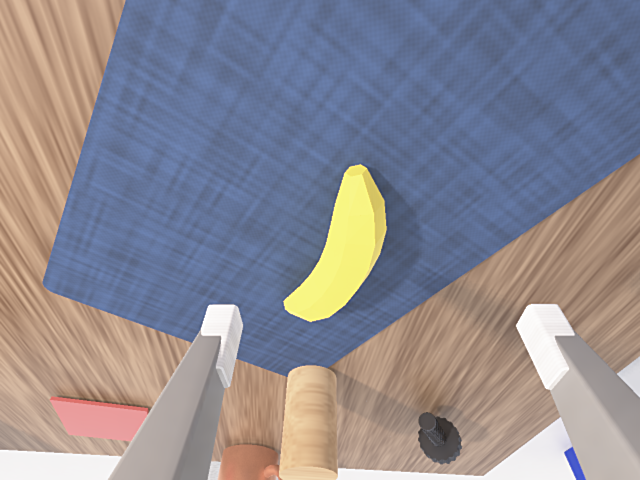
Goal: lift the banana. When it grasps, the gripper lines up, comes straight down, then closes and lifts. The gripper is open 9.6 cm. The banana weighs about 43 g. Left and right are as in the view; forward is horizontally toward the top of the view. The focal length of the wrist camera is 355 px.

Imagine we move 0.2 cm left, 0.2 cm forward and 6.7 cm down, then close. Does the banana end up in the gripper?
Yes.
